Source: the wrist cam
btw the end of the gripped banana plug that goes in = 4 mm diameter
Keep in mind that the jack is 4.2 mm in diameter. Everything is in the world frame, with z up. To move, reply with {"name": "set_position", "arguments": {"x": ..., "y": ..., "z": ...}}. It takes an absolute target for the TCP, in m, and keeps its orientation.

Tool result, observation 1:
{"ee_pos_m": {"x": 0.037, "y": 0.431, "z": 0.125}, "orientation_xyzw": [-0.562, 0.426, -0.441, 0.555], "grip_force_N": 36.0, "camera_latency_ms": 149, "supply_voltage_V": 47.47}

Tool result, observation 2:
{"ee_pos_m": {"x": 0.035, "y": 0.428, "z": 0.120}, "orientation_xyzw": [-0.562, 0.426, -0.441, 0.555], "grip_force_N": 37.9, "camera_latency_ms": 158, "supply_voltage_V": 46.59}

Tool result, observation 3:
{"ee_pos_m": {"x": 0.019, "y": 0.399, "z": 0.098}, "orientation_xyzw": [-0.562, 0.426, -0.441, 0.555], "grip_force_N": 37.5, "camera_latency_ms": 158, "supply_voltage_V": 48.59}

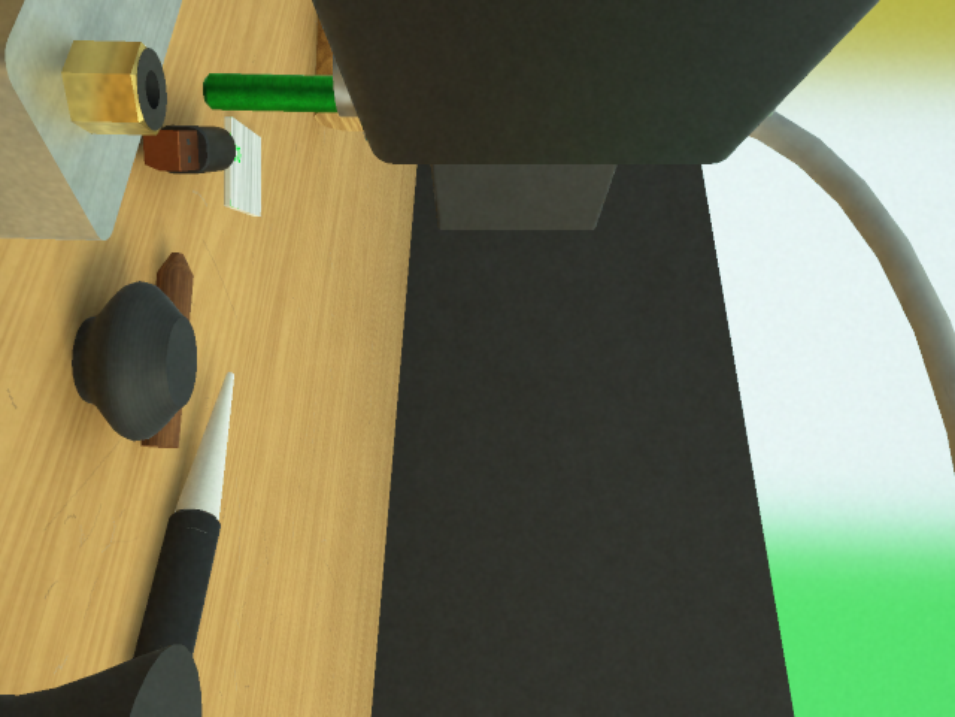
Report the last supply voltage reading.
48.59 V

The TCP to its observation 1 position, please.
{"name": "set_position", "arguments": {"x": 0.037, "y": 0.431, "z": 0.125}}

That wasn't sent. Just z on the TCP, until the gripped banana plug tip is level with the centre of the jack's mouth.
{"name": "set_position", "arguments": {"x": 0.019, "y": 0.399, "z": 0.092}}
